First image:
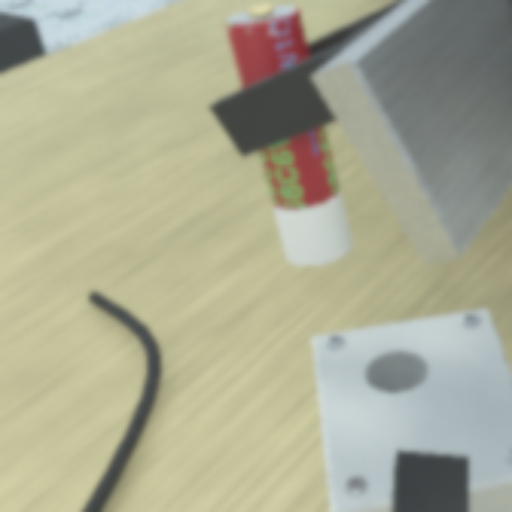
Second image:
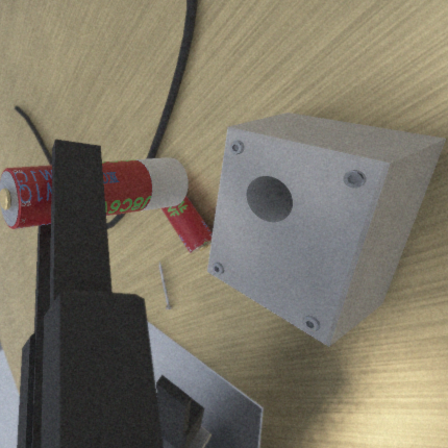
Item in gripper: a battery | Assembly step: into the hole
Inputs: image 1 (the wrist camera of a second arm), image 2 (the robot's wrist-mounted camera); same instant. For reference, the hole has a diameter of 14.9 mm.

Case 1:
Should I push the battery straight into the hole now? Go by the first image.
No. Swing the battery's back end 4° right and 8° toward the camera, pivoting on its leading end. Shift the battery 13 mm right and 9 mm toward the camera. Then slide it straight in.
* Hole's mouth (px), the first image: (396, 371)
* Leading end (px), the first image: (319, 251)
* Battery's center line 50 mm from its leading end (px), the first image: (261, 14)
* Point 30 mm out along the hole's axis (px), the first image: (383, 264)
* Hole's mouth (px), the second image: (268, 199)
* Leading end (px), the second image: (170, 181)
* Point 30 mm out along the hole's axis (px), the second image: (202, 226)
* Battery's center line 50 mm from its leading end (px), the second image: (8, 198)
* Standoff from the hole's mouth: 30 mm
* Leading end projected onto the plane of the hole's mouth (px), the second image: (236, 161)
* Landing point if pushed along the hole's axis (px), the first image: (338, 356)
